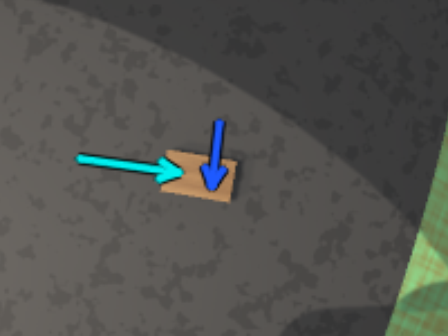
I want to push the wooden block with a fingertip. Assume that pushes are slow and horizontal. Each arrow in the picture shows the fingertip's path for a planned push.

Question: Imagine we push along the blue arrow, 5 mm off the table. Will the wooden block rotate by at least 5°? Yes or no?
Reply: Yes
